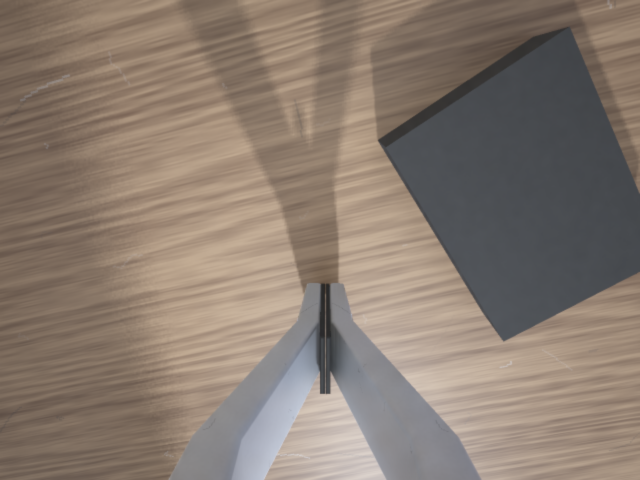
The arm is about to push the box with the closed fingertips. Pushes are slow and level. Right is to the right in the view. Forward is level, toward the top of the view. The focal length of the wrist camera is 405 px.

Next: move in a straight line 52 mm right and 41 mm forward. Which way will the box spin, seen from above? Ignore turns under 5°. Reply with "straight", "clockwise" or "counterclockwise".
clockwise
